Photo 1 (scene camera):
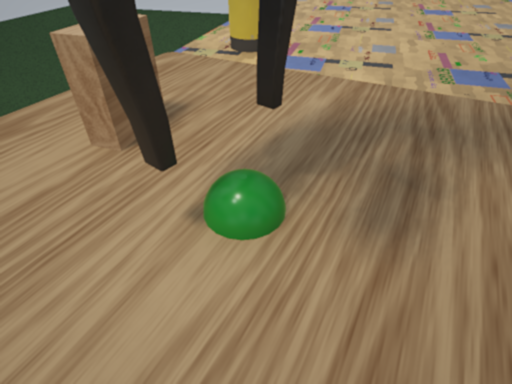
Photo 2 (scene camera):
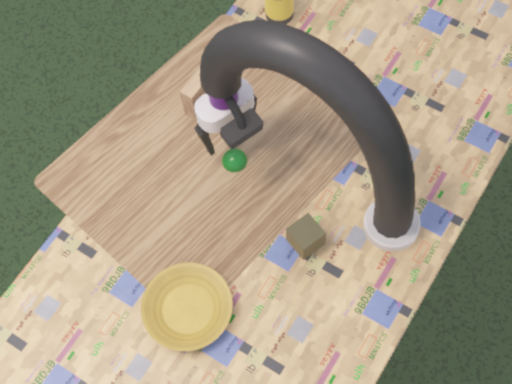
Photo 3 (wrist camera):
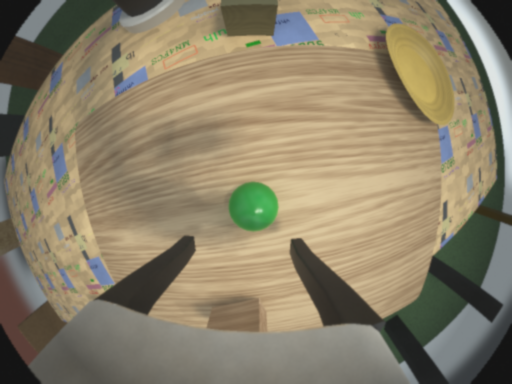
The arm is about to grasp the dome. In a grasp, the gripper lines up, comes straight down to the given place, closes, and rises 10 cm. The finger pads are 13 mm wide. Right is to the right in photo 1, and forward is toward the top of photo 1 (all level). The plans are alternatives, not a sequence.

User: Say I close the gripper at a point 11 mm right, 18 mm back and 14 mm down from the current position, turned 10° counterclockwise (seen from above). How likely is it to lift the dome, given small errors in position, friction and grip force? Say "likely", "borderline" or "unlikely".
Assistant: unlikely

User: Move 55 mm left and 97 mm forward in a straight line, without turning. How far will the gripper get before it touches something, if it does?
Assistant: About 85 mm

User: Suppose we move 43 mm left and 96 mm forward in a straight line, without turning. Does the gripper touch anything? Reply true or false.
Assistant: true
